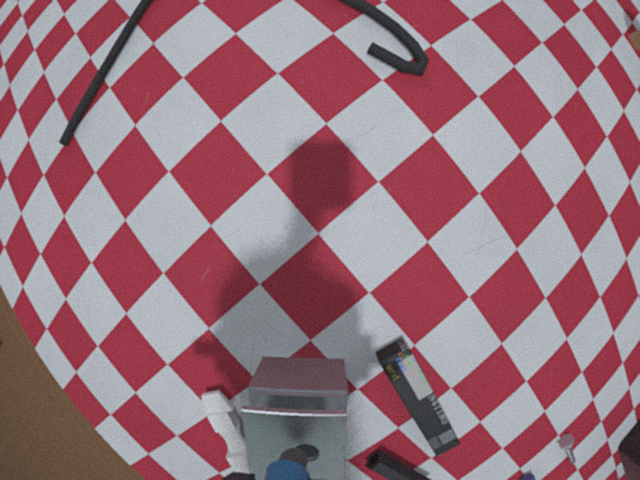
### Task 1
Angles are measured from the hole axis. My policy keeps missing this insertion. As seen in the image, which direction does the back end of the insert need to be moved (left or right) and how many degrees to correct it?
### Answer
Right, 6.7 degrees
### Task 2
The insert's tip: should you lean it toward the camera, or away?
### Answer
toward
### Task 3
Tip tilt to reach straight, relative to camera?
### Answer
3.4° toward the camera.
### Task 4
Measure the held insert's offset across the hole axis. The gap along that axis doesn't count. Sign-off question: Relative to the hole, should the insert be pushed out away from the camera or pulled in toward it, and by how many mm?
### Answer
Out away from the camera, 3.3 mm
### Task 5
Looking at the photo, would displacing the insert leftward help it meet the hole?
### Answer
No
